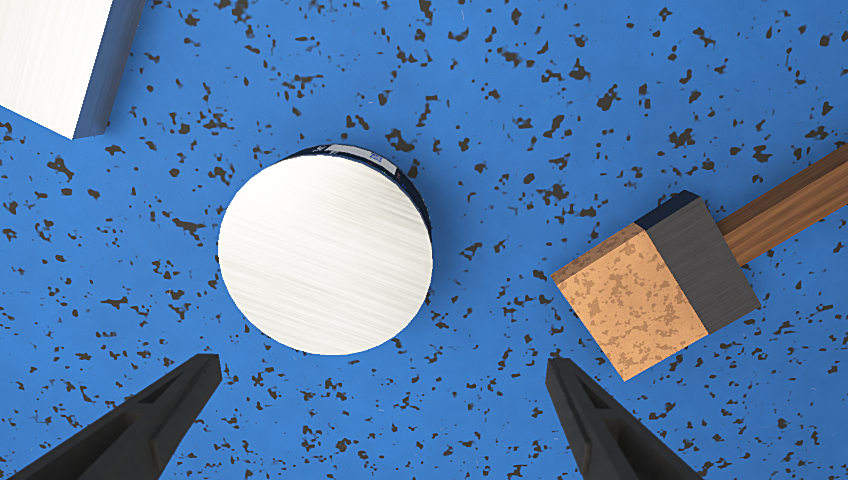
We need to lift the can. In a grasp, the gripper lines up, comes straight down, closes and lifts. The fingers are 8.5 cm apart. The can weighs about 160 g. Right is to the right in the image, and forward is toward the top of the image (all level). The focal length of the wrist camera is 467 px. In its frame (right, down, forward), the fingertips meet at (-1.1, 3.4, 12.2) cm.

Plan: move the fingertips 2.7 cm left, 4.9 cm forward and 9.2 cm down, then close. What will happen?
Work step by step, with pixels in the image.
Open fingertips: (232, 136) and (437, 139)
Their height above the table: 1.1 cm
Way in: clear.
The fingers overlap it by 2.3 cm from their tips.
They meet a corner or a slope.
That's too steep for friction to hold.
Answer: It slips out as the fingers close.

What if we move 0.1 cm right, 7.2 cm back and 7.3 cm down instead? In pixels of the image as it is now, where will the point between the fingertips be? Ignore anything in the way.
(404, 410)

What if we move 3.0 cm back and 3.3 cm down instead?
(394, 385)

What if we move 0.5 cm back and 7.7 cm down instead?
(399, 271)

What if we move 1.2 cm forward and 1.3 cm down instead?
(386, 303)

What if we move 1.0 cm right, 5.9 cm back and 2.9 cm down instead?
(423, 460)

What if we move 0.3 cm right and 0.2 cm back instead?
(395, 374)

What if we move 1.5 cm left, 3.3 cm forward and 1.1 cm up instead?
(306, 268)
